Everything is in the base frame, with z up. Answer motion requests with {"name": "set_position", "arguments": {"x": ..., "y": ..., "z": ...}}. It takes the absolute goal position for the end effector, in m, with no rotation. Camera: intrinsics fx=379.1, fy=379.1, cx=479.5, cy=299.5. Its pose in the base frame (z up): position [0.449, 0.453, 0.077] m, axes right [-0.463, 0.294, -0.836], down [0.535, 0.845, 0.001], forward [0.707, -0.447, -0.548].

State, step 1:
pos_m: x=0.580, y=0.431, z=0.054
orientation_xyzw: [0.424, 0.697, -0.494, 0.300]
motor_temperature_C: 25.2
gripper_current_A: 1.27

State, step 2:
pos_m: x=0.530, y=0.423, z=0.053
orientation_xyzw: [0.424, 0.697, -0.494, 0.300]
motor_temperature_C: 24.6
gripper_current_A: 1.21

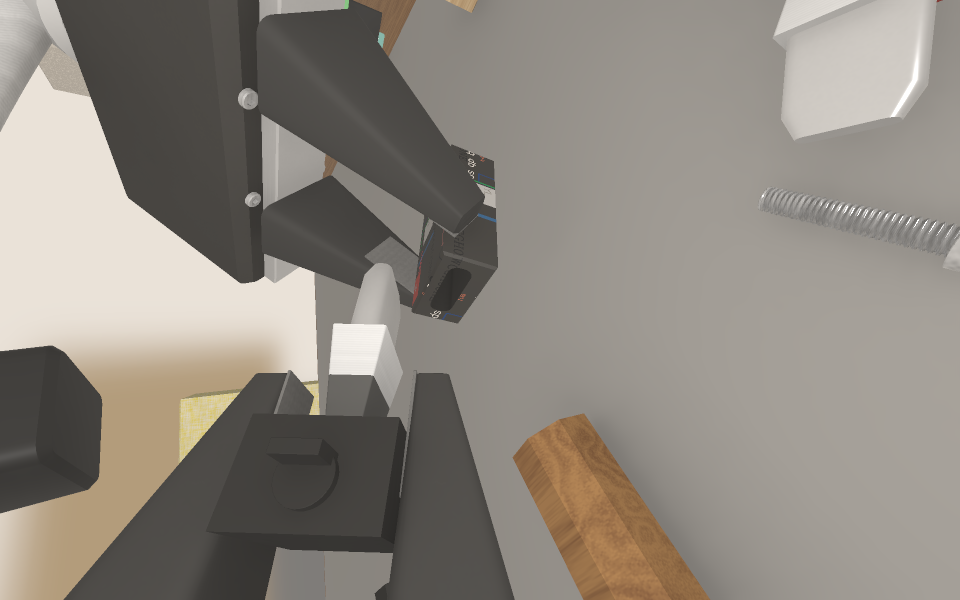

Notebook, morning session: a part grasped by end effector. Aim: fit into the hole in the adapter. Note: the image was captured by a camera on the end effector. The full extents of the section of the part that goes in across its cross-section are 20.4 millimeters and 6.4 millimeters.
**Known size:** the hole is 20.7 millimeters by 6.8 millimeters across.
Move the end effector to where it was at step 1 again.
{"name": "set_position", "arguments": {"x": 0.580, "y": 0.431, "z": 0.054}}
